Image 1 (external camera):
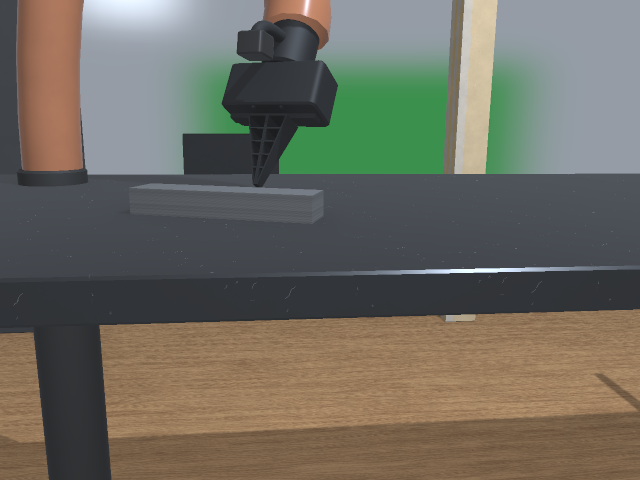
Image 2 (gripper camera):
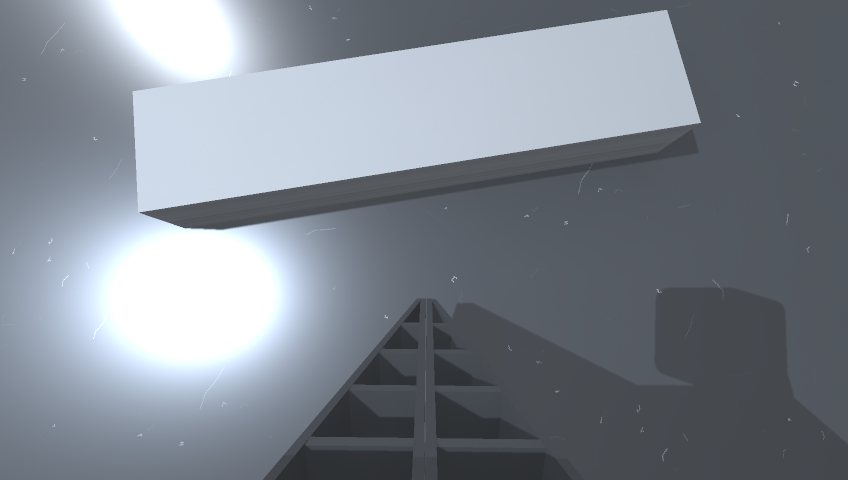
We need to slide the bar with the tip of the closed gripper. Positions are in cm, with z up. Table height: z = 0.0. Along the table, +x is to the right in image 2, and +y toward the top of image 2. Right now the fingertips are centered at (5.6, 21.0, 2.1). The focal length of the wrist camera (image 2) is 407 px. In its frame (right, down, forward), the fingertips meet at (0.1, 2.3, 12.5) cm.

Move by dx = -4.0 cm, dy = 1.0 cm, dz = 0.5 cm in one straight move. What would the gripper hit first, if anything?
Nothing
